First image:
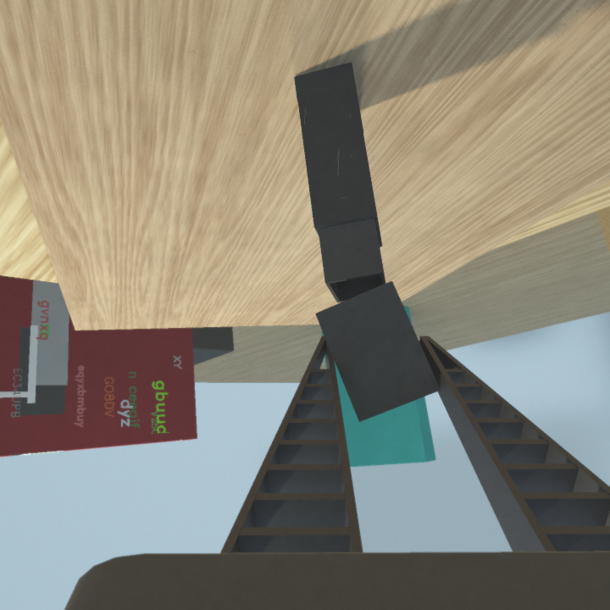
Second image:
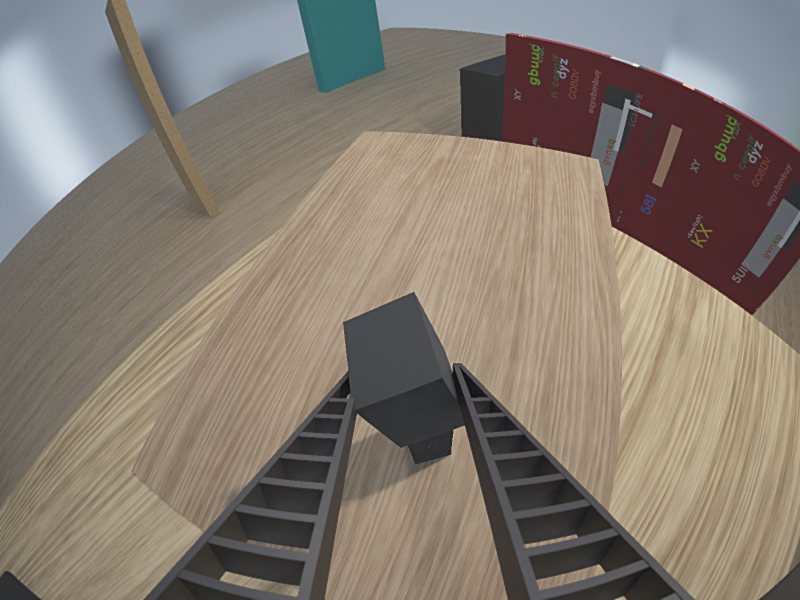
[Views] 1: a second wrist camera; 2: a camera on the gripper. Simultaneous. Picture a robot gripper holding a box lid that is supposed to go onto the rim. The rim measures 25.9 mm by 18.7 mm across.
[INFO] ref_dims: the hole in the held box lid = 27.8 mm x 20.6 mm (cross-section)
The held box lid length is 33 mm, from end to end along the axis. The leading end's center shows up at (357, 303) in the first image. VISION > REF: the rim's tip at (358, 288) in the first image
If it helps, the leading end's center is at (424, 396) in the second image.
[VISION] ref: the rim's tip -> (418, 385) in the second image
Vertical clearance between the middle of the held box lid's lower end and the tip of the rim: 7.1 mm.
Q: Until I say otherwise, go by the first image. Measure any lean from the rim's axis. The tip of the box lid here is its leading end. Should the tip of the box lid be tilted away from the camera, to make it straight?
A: Yes
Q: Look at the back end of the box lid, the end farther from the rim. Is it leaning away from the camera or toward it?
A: Away
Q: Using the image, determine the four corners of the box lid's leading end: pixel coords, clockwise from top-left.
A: (315, 313), (392, 280), (392, 295), (328, 321)
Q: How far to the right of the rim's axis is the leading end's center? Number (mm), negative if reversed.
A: -1.2
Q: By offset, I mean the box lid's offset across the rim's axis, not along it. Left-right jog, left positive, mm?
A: -1.2 mm
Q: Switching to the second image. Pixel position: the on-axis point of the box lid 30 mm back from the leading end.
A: (390, 353)
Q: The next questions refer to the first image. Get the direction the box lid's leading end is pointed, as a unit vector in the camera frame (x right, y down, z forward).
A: [-0.37, -0.91, 0.17]
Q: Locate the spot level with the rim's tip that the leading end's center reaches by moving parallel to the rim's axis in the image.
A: (353, 282)
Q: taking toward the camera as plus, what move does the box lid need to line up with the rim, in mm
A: -7.8 mm
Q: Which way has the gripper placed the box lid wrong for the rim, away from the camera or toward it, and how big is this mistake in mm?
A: Toward the camera, 7.8 mm.
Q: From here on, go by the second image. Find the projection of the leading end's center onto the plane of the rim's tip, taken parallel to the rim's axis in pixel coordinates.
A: (425, 403)
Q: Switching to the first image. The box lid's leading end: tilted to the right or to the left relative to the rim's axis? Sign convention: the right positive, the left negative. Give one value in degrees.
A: -14
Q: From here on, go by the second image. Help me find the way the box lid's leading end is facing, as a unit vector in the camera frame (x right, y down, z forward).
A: [0.37, 0.63, 0.69]
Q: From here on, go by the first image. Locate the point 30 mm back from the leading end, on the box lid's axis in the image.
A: (394, 391)
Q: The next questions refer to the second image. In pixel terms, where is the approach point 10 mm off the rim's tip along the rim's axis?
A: (416, 374)
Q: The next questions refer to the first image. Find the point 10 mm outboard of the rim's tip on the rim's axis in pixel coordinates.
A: (362, 317)
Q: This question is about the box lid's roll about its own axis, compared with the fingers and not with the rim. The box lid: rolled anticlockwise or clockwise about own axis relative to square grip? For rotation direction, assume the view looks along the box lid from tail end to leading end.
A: anticlockwise
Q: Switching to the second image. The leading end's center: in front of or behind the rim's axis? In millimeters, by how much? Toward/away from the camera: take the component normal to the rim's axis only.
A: in front, 7.7 mm
